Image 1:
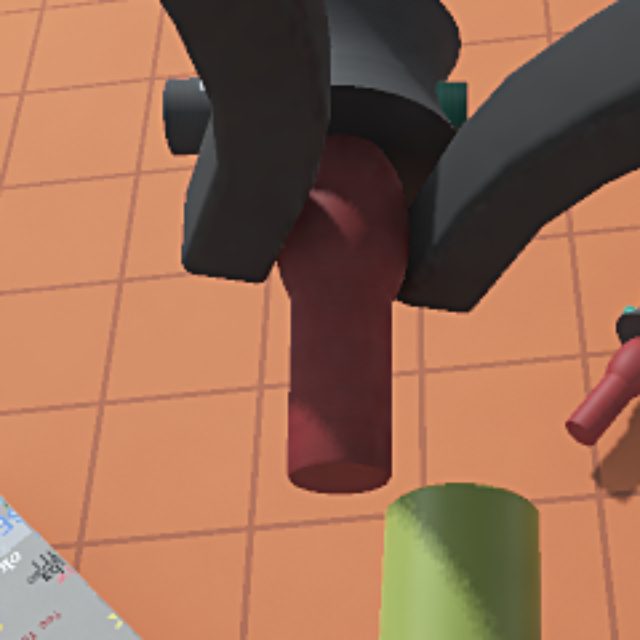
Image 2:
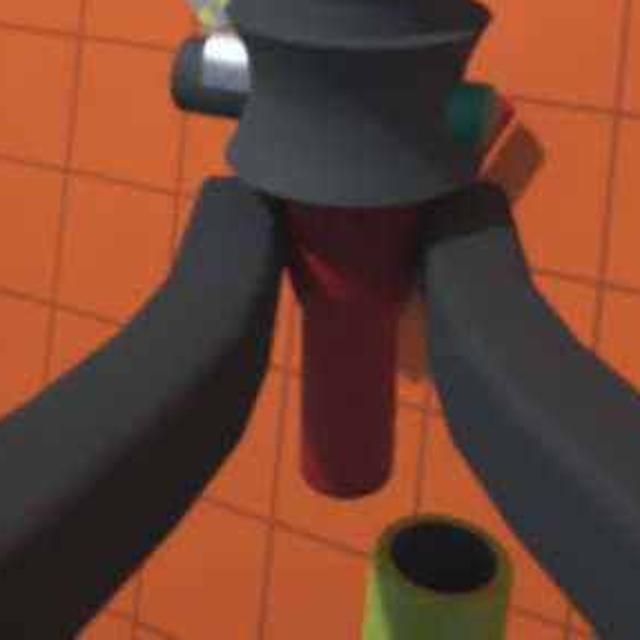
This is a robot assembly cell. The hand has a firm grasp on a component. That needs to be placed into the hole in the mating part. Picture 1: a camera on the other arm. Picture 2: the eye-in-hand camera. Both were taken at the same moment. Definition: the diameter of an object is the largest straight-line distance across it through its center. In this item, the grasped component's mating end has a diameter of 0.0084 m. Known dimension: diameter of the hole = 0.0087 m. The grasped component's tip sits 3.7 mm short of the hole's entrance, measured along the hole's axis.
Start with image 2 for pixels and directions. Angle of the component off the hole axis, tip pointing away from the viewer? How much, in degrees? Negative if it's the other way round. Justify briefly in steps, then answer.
If it were straight, the component would be seen about 58° from end-on
It's seen about 52° from end-on
Its rear end leans 58 - 52 = 6° toward the viewer, so its tip points away from the viewer
So: +6

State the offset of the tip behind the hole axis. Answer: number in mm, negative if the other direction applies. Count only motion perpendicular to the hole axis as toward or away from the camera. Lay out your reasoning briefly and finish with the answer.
Image 2: tip at (346, 468), hole at (443, 555)
Image 1: tip at (339, 479), hole at (463, 512)
Let g be the gap along the axis, d the offset away from image 2's camera, and s the offset to the right in image 2
s ≈ -9.1 mm
In image 2 it looks 5.3 mm out along the axis: 0.82 g + 0.58 d + 0.03 s = 5.3
In image 1 it looks 2.5 mm out along the axis: 0.92 g - 0.38 d - 0.1 s = 2.5
Solving: g = 3.6 mm, d = 4.5 mm
So: +4.5

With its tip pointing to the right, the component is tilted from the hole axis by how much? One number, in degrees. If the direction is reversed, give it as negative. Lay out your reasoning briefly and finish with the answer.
Tip at (346, 468)
30 mm back along its center line: (355, 148)
If it were straight, that would be at (382, 139)
The difference has a component of 24.1 px to the left
At about 12.04 px/mm, that's 24.1 / 12.04 = 2.0 mm
Its rear end leans asin(2.0 / 30) = 4° that way, so its tip points to the right
So: +4

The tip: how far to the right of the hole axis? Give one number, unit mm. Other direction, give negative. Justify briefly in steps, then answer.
Tip at (346, 468), hole at (443, 555)
Gap along the axis ≈ 3.7 mm
Pushed straight in, it lands at (342, 506)
Its miss has a component of 106.1 px to the left
Scale that way ≈ 11.69 px/mm
Offset = 106.1 / 11.69 = 9.1 mm
So: -9.1
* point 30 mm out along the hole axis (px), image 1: (469, 198)
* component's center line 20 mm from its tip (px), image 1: (342, 256)
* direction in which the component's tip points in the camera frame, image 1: [0.03, 0.93, -0.36]
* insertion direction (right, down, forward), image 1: [0.00, 0.89, -0.46]
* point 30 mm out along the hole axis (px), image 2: (485, 213)
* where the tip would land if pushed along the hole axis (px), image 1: (336, 521)
